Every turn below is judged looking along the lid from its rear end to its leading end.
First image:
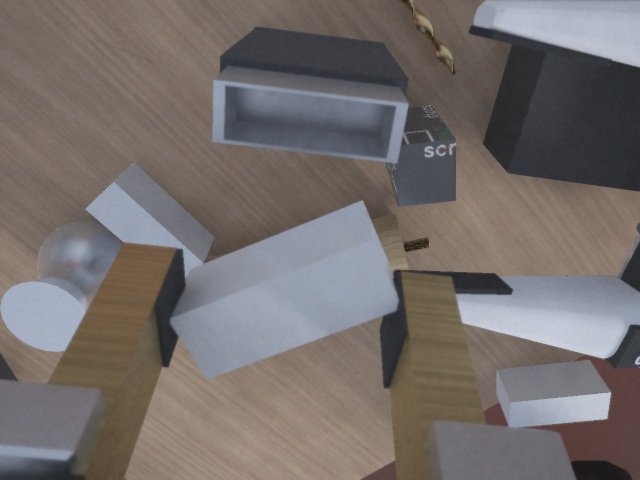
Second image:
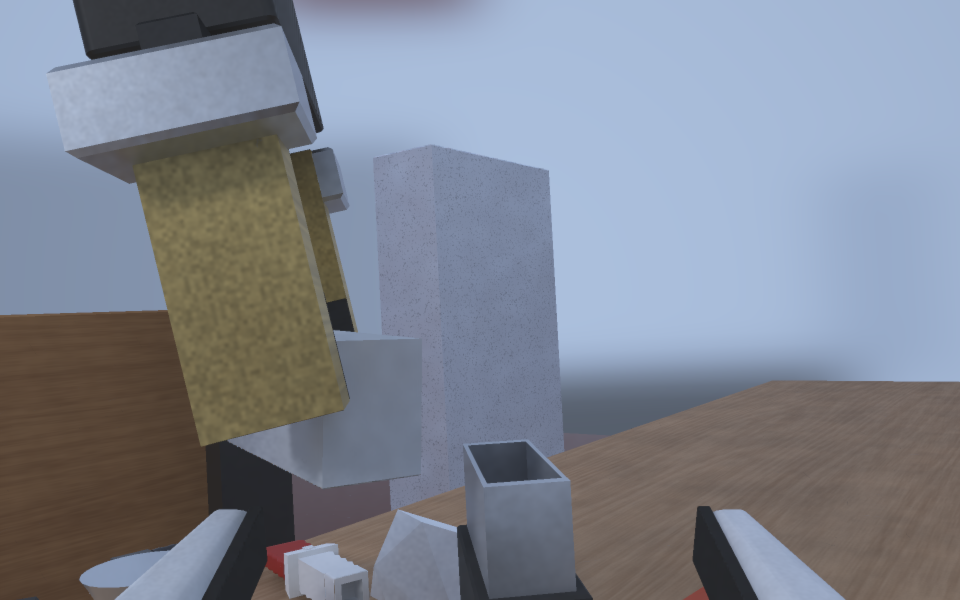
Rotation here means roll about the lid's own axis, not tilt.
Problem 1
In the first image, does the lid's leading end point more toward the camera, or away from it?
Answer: Away

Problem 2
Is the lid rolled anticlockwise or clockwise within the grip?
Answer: Anticlockwise

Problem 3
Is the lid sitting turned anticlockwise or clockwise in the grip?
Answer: Anticlockwise
